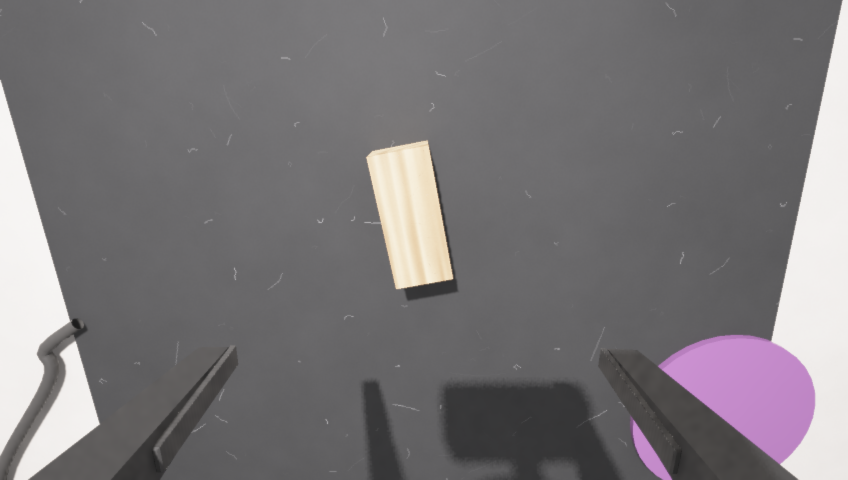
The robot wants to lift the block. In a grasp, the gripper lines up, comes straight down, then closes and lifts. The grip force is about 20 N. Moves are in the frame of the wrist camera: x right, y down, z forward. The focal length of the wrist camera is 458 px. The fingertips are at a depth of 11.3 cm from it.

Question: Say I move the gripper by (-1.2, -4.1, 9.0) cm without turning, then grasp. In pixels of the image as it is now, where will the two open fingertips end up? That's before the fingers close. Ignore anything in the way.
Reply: (293, 210) and (494, 212)

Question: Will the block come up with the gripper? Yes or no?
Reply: No

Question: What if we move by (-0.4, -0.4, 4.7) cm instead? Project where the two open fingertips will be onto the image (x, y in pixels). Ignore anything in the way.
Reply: (282, 308) and (537, 309)

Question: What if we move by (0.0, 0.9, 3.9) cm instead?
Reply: (285, 353) and (554, 354)
